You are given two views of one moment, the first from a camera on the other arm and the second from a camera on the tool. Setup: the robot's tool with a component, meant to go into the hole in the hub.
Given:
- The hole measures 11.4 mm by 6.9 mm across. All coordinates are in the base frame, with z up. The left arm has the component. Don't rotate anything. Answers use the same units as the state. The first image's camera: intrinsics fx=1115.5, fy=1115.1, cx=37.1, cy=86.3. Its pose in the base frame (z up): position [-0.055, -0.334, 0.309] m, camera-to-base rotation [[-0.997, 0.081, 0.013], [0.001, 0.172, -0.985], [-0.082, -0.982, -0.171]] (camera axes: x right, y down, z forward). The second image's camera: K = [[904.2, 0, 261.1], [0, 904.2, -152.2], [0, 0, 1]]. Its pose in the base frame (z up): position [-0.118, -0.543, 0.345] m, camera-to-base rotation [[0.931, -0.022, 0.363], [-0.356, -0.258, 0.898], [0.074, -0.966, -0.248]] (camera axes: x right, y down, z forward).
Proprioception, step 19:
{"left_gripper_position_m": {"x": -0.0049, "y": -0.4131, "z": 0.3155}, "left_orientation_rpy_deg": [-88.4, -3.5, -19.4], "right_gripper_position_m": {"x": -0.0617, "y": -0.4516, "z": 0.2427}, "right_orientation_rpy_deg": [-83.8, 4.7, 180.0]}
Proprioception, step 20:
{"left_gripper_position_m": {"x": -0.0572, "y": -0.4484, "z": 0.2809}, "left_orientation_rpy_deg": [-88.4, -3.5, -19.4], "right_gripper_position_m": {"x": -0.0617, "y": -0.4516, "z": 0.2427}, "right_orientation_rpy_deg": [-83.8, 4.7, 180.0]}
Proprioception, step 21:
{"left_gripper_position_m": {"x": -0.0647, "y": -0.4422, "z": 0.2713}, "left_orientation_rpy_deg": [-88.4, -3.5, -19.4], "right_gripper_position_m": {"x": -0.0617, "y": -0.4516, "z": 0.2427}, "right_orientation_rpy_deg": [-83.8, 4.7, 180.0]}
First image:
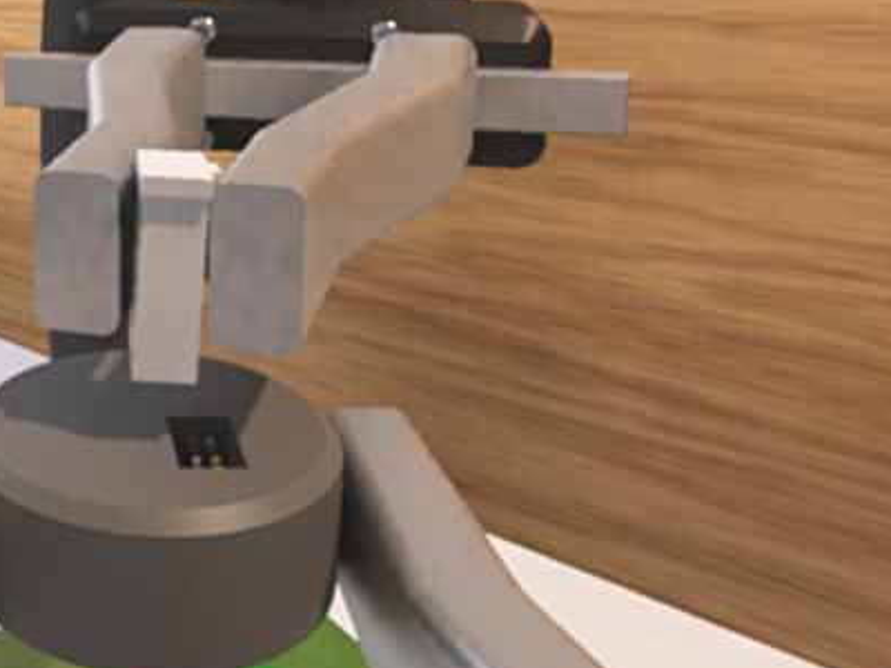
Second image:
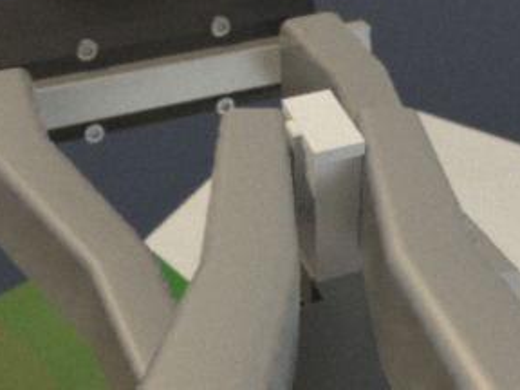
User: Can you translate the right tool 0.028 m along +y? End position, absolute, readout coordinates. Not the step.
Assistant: {"x": -0.0617, "y": -0.4236, "z": 0.2427}

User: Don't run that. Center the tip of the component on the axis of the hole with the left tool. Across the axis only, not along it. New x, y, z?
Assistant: {"x": -0.0690, "y": -0.4383, "z": 0.2710}
